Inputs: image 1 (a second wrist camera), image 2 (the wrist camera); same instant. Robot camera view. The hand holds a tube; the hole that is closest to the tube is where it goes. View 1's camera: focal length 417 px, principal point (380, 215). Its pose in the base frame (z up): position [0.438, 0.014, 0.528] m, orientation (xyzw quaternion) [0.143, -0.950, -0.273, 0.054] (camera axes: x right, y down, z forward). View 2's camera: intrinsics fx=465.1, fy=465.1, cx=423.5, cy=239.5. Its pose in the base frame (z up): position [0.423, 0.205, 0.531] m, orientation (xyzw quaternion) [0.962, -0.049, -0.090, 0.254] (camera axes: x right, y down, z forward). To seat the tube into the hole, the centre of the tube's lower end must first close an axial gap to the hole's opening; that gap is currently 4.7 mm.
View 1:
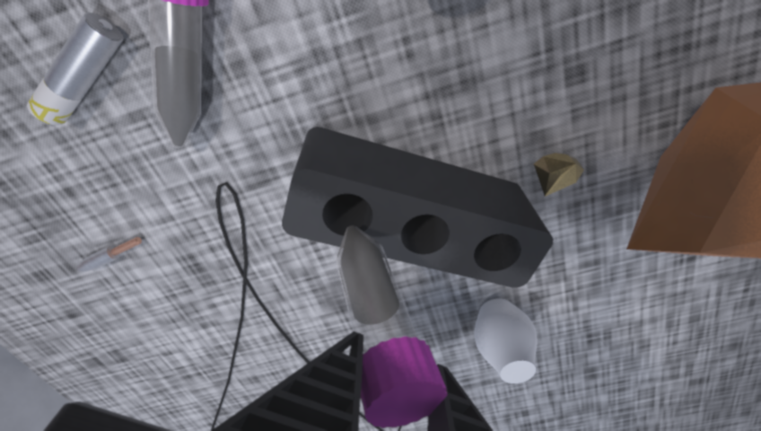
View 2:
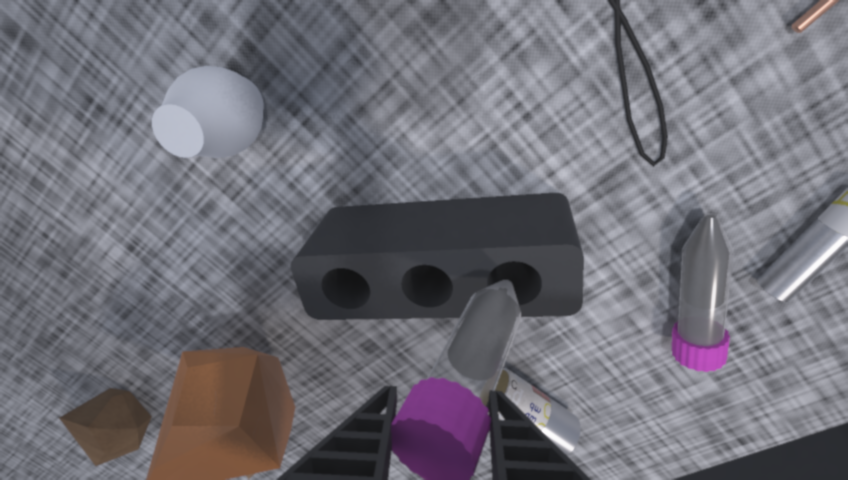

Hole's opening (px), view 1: (347, 215)
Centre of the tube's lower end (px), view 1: (351, 229)
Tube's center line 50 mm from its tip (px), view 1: (384, 332)
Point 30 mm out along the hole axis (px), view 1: (344, 262)
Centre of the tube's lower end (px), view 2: (506, 285)
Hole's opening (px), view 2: (514, 284)
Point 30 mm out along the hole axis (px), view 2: (515, 338)
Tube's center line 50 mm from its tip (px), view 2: (461, 382)
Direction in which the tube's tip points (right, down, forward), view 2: [0.39, -0.47, 0.79]
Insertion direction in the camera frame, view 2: [0.15, -0.50, 0.85]
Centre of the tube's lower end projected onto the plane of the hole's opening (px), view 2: (506, 277)
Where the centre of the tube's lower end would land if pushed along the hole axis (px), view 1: (352, 223)

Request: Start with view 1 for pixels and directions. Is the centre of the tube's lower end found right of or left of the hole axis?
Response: Right

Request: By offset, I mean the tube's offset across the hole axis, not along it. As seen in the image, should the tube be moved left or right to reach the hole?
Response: Left

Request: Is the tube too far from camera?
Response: Yes

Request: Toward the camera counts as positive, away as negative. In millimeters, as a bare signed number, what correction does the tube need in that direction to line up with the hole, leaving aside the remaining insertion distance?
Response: 3.5

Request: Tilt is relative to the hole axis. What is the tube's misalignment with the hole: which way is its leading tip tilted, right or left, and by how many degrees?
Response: Left, 13.5 degrees

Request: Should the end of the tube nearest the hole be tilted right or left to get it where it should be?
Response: right

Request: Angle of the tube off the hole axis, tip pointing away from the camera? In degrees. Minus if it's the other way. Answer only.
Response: -4.8

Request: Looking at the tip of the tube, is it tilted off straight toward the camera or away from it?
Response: Toward

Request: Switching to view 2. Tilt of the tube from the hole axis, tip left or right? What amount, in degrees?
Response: Right, 14.3°
